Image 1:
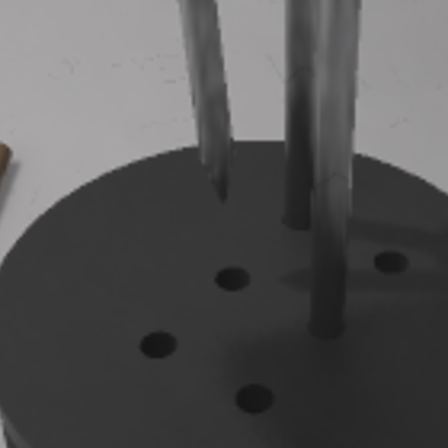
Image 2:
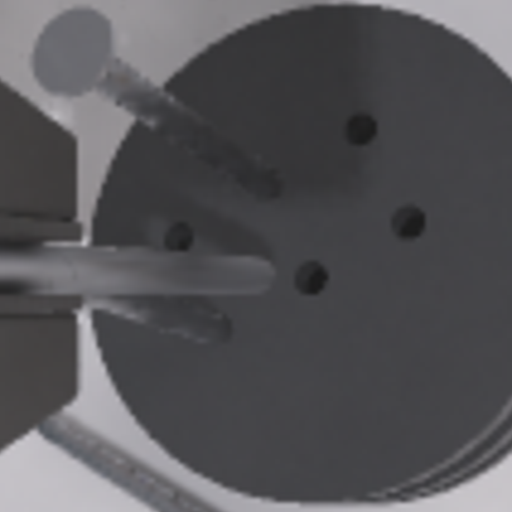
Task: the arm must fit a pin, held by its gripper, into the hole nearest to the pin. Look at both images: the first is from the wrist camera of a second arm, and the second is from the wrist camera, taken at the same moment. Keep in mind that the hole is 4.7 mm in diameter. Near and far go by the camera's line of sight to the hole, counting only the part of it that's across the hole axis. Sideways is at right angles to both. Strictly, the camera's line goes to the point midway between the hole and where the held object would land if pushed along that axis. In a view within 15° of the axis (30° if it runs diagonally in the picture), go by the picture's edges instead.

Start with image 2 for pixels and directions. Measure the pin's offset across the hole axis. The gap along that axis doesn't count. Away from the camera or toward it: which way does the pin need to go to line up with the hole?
away
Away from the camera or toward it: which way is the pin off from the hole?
toward
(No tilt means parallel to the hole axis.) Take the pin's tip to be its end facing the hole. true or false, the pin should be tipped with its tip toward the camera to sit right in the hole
true
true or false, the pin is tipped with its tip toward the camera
false
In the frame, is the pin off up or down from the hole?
down
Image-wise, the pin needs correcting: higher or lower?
Higher
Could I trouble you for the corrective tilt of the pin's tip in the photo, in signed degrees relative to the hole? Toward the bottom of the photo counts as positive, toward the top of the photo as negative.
+9.4°
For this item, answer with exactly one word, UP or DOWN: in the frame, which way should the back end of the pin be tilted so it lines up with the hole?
UP
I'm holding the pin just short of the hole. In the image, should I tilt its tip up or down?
Down
